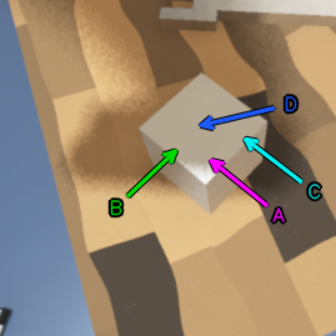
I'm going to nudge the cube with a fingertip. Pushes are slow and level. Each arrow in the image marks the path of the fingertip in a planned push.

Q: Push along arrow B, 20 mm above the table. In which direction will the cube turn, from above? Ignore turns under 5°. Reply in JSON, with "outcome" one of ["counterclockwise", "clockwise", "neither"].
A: {"outcome": "clockwise"}
